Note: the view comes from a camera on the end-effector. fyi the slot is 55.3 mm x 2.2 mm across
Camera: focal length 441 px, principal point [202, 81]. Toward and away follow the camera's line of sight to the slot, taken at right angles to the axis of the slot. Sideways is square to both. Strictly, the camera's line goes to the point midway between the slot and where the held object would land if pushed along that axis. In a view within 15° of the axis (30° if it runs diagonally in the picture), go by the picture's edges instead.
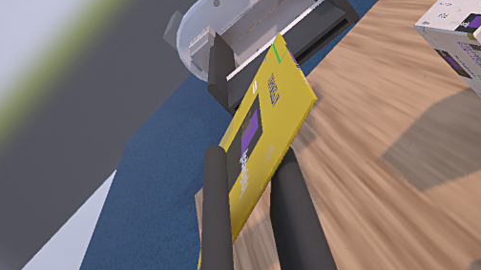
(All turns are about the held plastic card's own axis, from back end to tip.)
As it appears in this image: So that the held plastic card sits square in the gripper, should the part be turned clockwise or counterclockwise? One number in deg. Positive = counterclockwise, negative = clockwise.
26.4

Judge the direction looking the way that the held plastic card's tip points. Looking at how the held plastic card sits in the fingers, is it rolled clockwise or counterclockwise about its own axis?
Clockwise

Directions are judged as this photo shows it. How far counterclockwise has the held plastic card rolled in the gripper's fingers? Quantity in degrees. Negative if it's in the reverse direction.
-26.4
